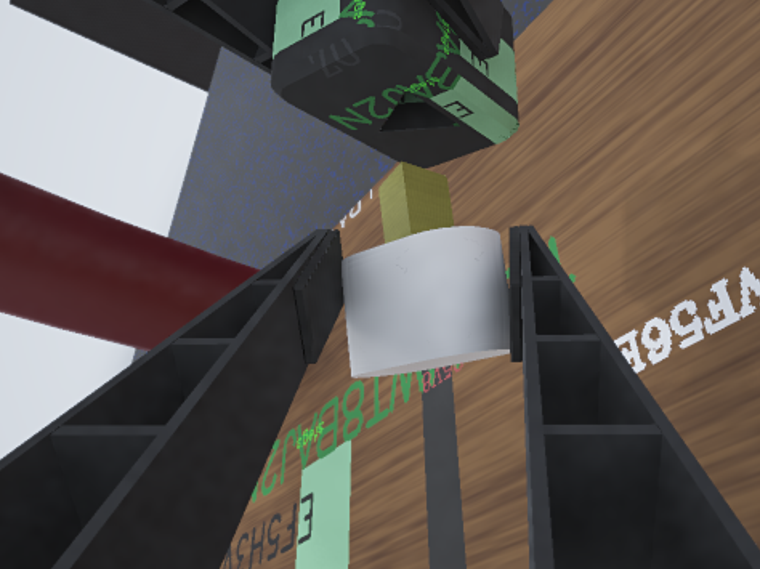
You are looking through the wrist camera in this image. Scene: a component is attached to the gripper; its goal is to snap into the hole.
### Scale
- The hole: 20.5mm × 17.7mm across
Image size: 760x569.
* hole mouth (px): (415, 117)
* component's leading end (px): (409, 174)
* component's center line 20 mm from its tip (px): (420, 258)
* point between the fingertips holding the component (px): (426, 261)
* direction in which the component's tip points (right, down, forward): [-0.15, -0.96, 0.25]
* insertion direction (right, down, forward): [-0.04, -0.94, 0.35]

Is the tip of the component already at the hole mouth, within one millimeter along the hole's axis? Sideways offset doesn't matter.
no
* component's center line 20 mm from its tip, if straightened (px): (409, 256)
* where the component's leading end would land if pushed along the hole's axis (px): (409, 112)

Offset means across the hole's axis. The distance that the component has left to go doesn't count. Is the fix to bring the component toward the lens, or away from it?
Away from the lens, 2.1 mm.

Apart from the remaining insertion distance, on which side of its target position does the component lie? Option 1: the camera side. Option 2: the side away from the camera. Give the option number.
1

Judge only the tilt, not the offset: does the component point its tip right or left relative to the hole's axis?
left

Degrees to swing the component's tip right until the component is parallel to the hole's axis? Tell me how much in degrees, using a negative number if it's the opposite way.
7

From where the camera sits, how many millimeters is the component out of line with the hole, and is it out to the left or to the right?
1.6 mm, to the left

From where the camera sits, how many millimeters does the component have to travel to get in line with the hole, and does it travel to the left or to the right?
1.6 mm, to the right

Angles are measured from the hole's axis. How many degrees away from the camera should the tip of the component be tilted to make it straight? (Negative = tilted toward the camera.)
5°

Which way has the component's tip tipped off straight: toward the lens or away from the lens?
Toward the lens, by 5°.
